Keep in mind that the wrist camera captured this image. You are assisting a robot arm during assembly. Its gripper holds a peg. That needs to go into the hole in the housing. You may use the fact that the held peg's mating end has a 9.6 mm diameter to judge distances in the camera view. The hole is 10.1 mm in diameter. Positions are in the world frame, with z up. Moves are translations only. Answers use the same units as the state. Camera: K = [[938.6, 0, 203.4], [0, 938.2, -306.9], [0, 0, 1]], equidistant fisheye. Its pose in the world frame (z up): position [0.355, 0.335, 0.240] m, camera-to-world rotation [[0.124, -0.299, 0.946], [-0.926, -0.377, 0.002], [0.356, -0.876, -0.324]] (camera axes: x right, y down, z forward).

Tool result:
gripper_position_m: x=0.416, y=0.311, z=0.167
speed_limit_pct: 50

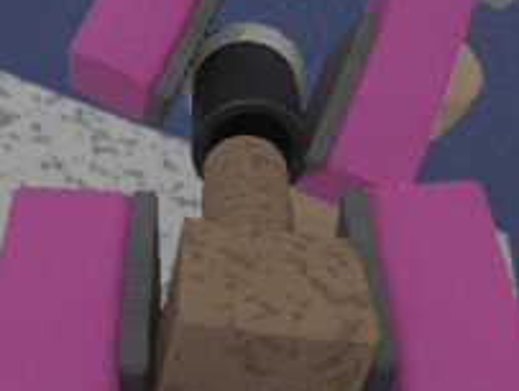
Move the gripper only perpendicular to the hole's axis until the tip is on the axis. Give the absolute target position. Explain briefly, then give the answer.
Now at x=0.416, y=0.311, z=0.167
Move by x=0.001, y=0.000, z=0.002
x: 0.416 + 0.001 = 0.417
y: 0.311 + 0.000 = 0.311
z: 0.167 + 0.002 = 0.169
Answer: x=0.417, y=0.311, z=0.169
